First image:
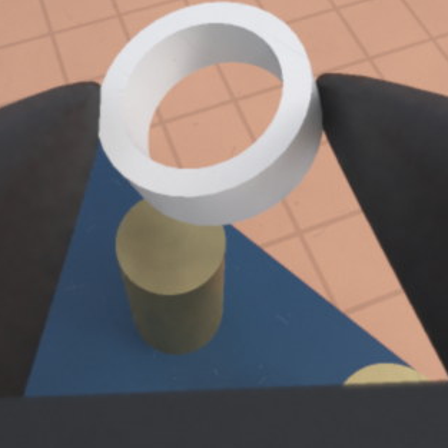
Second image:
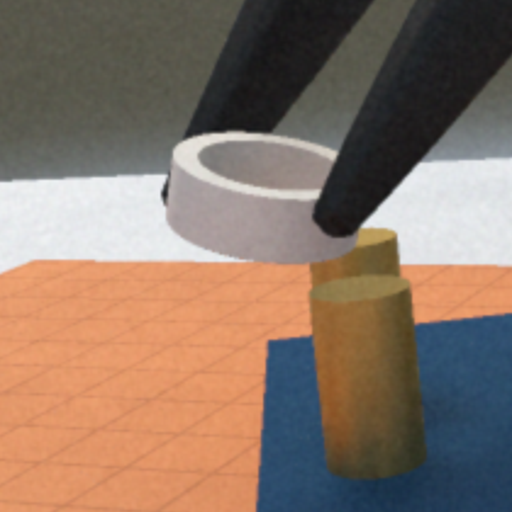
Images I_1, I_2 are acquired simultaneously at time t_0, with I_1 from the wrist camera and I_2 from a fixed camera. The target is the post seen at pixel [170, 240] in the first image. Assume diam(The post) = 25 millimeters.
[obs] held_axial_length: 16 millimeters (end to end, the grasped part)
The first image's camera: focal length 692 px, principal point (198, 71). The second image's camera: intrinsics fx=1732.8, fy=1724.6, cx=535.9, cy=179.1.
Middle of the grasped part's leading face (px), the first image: (220, 127)
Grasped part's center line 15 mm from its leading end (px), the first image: (201, 93)
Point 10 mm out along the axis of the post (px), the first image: (168, 221)
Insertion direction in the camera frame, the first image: [0.01, 0.61, 0.79]
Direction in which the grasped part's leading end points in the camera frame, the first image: [0.29, 0.53, 0.80]
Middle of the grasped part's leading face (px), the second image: (262, 227)
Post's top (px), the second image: (359, 288)
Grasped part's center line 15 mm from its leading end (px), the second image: (270, 168)
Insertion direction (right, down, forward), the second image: [0.08, 0.98, 0.19]
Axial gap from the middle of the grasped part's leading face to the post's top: 18 mm
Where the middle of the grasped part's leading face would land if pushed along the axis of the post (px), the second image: (270, 301)
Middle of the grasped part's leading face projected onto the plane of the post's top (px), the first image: (219, 169)
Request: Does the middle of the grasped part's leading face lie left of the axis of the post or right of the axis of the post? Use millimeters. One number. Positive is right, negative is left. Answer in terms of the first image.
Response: 12
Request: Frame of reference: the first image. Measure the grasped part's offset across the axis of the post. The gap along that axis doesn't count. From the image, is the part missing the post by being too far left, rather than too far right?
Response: No
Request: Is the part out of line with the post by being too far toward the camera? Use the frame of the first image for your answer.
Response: No
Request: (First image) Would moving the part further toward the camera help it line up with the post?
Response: Yes
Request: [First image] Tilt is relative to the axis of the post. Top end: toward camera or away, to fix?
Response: away
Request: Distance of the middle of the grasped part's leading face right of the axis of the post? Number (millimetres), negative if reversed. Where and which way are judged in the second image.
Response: -22
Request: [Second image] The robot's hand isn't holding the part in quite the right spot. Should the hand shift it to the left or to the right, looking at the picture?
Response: It should shift it to the right.
